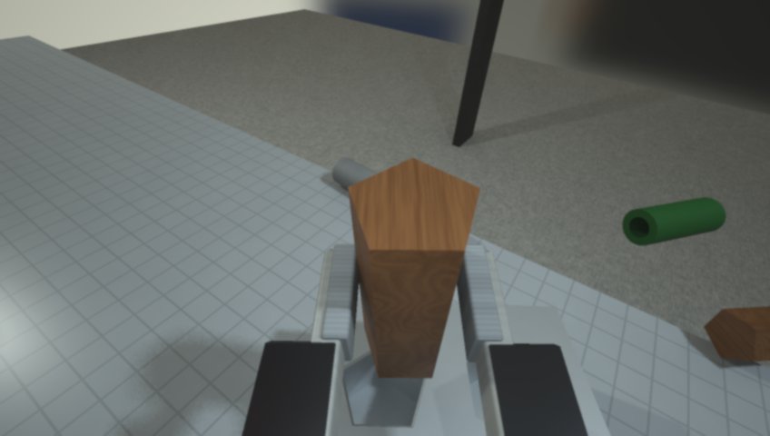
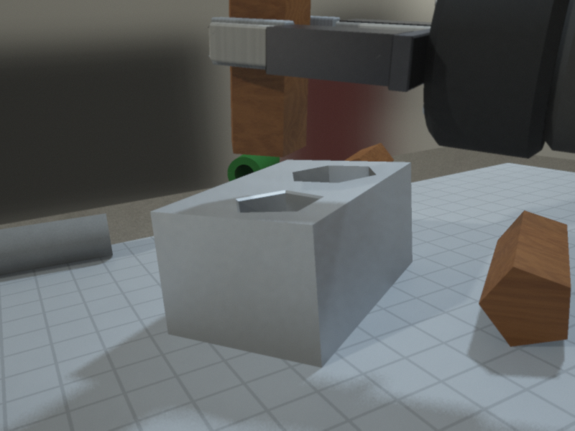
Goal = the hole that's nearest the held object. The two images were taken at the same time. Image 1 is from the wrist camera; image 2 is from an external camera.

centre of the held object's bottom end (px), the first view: [404, 341]
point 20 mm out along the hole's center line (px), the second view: [272, 153]

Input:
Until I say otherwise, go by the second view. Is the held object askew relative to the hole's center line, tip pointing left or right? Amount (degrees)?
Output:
left, 5.0°

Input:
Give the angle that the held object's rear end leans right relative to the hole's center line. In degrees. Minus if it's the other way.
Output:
5.0
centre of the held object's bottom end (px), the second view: [265, 146]
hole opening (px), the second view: [276, 201]

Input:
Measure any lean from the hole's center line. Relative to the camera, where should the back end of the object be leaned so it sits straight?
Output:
Away from the camera

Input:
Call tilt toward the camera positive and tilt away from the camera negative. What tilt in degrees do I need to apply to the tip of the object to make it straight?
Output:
+7.3°
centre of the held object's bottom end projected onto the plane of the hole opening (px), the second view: [269, 196]
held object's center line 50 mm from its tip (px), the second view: [266, 20]

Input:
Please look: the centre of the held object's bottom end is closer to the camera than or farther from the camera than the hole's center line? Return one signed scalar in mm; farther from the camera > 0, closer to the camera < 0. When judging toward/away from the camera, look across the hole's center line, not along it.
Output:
10

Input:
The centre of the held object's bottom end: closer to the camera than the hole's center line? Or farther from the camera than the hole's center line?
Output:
farther
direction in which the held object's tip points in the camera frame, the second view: [-0.02, 0.92, 0.38]
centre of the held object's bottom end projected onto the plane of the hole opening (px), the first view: [400, 369]
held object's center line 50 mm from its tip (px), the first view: [409, 271]
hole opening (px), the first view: [383, 384]

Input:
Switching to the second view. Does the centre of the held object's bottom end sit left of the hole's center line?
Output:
yes

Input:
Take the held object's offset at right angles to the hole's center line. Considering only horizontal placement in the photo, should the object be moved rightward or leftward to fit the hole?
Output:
It should be moved rightward.

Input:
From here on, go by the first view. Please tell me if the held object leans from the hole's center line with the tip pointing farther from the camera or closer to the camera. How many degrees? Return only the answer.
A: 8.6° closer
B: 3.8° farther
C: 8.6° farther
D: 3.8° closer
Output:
C
